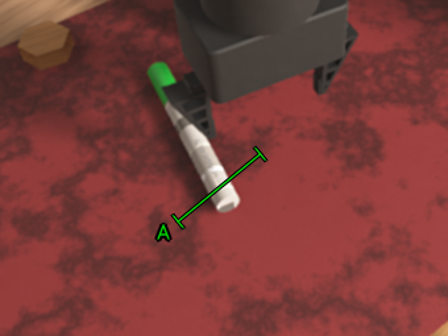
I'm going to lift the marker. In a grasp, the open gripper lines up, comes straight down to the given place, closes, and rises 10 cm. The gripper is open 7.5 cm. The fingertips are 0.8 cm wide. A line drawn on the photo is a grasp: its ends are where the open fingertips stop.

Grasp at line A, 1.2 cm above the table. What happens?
It slips out of the fingers as they lift.
